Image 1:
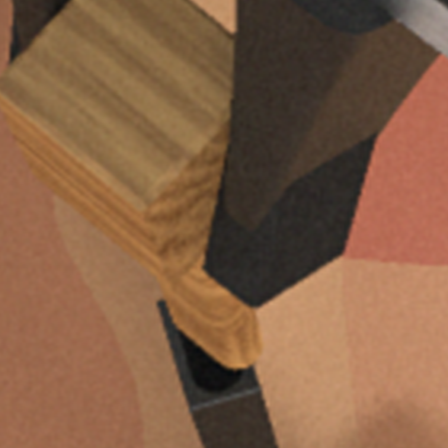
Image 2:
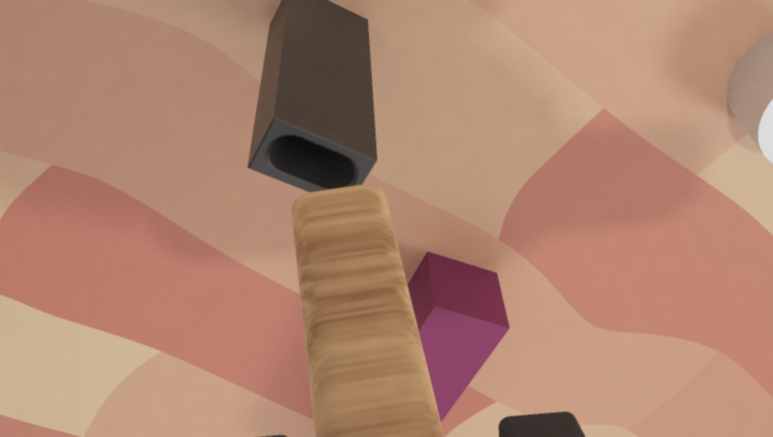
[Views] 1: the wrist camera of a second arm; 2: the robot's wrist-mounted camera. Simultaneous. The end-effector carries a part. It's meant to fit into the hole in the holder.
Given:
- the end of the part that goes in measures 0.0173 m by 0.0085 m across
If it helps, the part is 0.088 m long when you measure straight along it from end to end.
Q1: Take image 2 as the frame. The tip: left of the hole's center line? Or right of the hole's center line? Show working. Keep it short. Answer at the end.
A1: Tip at (338, 204), hole at (312, 165)
Gap along the axis ≈ 13.0 mm
Pushed straight in, it lands at (338, 164)
Its miss has a component of 26.3 px right
Scale that way ≈ 5.2 px/mm
Offset = 26.3 / 5.2 = 5.1 mm
Final answer: right
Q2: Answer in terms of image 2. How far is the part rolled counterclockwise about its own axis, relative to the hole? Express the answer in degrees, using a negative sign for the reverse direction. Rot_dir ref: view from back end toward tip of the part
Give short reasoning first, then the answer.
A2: Across its tip, its midline runs from (294, 211) to (382, 198)
Matched to the hole, that would run from (297, 192) to (377, 216)
So it's rolled about 32° counterclockwise
Final answer: 32
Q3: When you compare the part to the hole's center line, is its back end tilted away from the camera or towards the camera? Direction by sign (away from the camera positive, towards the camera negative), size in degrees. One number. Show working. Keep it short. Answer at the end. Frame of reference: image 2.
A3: If it were straight, the part would be seen about 37° from end-on
It's seen about 41° from end-on
Its back end leans 41 - 37 = 4° away from the camera, so its tip points towards the camera
Final answer: 4
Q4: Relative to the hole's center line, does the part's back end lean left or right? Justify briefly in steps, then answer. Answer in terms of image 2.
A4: Tip at (338, 204)
30 mm back along its center line: (360, 329)
If it were straight, that would be at (338, 322)
The difference has a component of 22.4 px right
At about 6.54 px/mm, that's 22.4 / 6.54 = 3.4 mm
Its back end leans asin(3.4 / 30) = 7° that way, so its tip points left
Final answer: right
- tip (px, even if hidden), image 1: (217, 328)
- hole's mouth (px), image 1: (208, 344)
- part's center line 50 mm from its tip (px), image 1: (175, 203)
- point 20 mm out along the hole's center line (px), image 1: (189, 288)
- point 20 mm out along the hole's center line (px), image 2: (309, 229)
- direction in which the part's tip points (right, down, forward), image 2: [-0.16, -0.66, 0.73]
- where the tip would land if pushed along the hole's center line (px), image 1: (228, 363)
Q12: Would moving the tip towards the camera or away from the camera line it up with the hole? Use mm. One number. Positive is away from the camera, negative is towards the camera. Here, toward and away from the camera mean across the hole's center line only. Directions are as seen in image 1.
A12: 4.5
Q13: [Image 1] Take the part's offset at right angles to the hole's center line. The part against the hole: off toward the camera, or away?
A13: toward the camera
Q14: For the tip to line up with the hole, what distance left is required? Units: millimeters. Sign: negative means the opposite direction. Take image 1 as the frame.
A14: 2.3
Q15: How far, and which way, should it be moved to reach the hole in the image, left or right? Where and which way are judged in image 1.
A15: 2.3 mm left
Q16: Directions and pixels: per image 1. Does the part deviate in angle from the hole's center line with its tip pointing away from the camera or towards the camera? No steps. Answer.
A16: away
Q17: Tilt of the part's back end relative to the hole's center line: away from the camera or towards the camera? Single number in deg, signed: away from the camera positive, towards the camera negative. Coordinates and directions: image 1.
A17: -7
